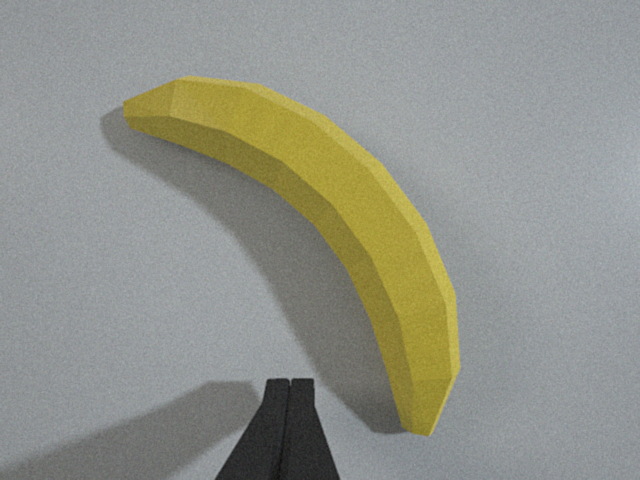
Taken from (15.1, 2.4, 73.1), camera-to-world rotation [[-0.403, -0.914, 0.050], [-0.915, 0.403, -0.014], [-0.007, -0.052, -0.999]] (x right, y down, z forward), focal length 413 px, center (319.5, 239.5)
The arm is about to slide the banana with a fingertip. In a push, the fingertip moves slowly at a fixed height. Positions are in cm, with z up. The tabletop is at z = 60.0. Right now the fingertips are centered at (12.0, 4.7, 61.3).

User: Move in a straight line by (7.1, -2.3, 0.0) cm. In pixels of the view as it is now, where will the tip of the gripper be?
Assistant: (265, 135)

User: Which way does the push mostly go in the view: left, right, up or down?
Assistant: up

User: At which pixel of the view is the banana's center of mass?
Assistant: (328, 212)

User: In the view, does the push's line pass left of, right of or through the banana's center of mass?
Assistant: Left of it

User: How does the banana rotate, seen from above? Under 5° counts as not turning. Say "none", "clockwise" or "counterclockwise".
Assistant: clockwise

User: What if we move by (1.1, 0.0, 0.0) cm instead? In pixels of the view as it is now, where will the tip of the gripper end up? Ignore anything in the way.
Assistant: (275, 359)

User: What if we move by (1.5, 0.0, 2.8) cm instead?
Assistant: (253, 373)
